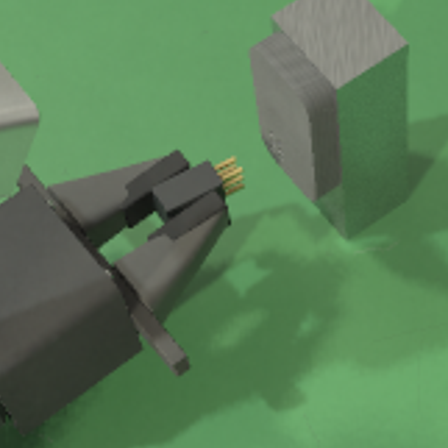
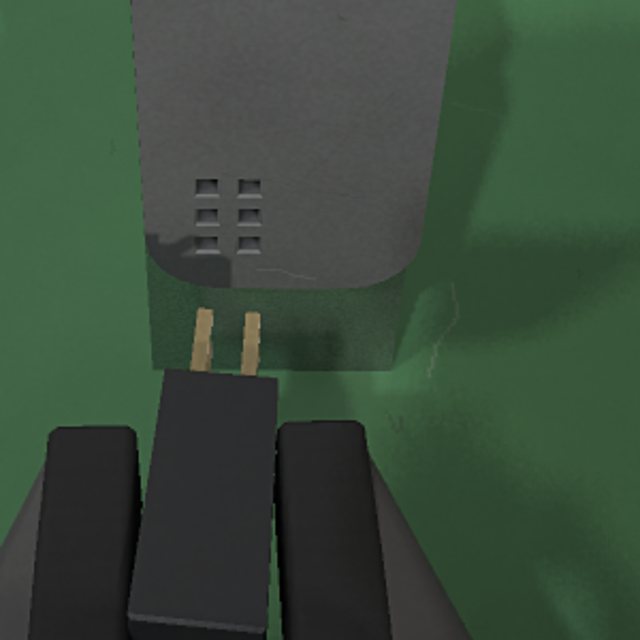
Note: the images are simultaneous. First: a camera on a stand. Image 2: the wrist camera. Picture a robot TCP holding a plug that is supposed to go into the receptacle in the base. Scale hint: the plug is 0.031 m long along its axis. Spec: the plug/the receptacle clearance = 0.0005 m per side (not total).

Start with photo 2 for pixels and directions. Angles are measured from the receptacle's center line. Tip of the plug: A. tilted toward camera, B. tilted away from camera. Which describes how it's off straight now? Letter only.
B
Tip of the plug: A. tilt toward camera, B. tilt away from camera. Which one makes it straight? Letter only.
A
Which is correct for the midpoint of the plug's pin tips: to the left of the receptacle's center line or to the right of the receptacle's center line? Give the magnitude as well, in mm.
right, 0.1 mm
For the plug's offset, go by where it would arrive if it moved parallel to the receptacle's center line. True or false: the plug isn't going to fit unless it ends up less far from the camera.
True
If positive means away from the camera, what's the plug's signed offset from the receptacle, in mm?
+1.1 mm
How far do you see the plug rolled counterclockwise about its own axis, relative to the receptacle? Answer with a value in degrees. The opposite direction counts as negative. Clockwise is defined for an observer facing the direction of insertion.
0
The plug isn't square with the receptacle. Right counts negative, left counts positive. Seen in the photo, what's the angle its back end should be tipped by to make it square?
-5°
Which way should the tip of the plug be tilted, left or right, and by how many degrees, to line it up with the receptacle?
Left, 5 degrees
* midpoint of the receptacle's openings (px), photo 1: (276, 146)
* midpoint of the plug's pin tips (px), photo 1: (239, 172)
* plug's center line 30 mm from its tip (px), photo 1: (164, 210)
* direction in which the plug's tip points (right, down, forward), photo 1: [0.84, -0.46, 0.28]
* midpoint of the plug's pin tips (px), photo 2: (228, 346)
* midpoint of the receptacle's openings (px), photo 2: (228, 217)
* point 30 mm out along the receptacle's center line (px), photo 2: (228, 466)
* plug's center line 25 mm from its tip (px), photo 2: (205, 593)
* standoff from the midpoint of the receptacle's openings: 16.4 mm
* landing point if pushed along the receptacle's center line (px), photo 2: (228, 223)
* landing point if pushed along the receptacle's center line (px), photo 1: (276, 147)
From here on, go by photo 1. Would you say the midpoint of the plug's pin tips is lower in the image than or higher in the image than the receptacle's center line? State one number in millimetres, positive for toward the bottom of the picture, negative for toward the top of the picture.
0.6
